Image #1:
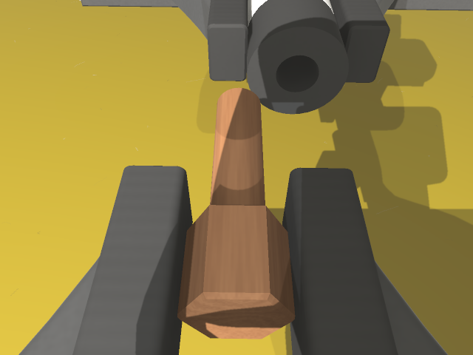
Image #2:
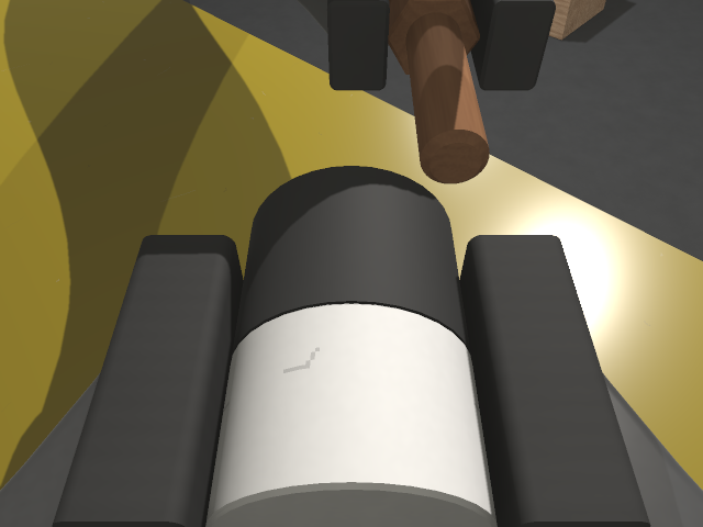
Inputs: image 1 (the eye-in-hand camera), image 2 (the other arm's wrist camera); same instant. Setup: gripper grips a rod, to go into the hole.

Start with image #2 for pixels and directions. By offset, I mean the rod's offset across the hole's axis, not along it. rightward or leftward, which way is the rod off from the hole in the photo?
rightward
